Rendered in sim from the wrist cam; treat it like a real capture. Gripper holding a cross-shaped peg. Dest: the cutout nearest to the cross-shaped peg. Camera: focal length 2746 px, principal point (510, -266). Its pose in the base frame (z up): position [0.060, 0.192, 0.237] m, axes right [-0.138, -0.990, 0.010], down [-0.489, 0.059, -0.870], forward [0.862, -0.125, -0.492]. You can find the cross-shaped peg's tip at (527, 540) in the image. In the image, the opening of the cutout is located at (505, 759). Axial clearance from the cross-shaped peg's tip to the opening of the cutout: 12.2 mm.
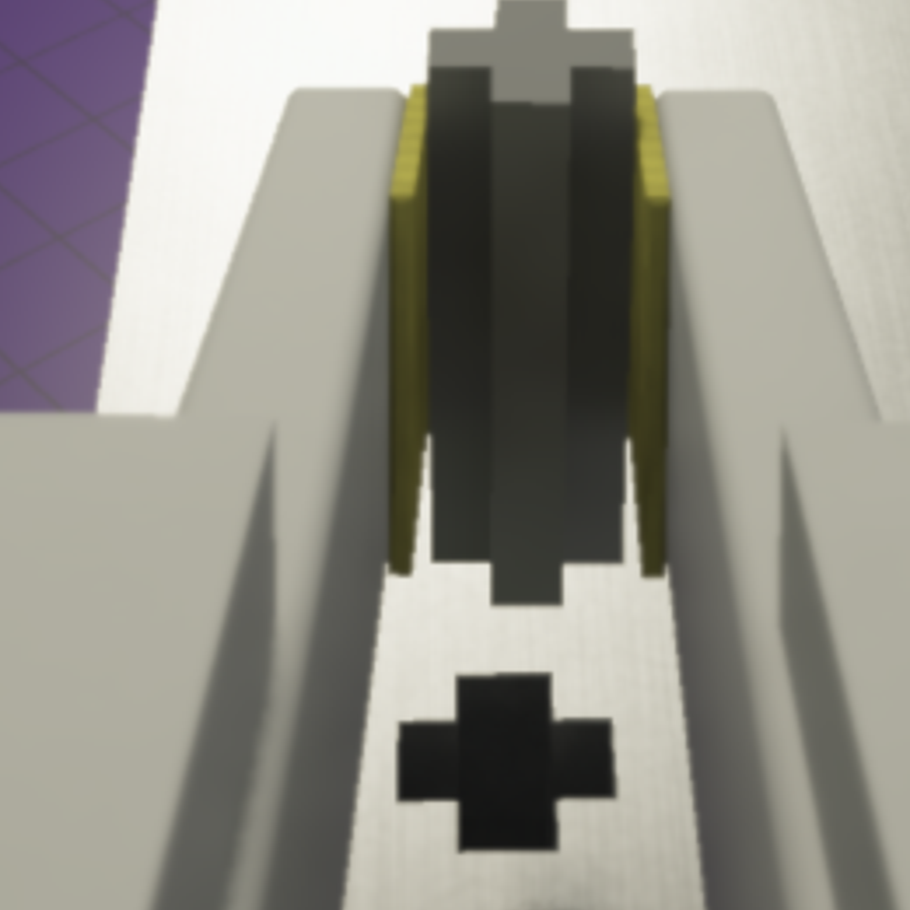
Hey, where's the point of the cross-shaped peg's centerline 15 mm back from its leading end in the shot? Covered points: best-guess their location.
(529, 298)
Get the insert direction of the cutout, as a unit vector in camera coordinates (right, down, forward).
[-0.01, 0.87, 0.49]
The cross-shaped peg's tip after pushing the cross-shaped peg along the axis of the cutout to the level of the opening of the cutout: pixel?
(524, 705)
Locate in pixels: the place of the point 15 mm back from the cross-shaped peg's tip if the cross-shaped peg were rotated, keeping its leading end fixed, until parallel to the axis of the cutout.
(531, 316)
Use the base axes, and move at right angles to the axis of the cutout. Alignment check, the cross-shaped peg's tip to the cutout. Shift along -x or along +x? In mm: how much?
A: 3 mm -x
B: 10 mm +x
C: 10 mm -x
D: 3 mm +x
A
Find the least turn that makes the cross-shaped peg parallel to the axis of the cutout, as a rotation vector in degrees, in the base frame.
[0, -5, 0]
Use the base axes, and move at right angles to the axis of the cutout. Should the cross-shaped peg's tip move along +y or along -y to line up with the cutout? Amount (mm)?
1 mm +y
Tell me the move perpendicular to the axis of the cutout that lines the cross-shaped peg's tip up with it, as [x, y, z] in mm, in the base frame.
[-3.4, 1.5, 0.0]
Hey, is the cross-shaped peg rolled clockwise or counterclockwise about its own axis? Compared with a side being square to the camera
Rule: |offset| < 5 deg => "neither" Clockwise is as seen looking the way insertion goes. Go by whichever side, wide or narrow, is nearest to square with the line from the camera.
neither
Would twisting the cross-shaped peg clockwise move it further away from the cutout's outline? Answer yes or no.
Yes
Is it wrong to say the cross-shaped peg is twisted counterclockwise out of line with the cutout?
Yes
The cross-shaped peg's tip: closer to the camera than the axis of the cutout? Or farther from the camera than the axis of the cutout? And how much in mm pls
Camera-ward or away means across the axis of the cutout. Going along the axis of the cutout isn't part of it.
4 mm farther
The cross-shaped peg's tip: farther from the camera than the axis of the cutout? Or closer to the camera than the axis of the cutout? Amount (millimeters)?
4 mm farther
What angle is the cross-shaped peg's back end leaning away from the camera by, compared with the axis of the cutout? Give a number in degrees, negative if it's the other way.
5
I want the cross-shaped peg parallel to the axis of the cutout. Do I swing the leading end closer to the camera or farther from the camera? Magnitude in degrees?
5 deg farther
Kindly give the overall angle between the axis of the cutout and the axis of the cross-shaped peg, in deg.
5
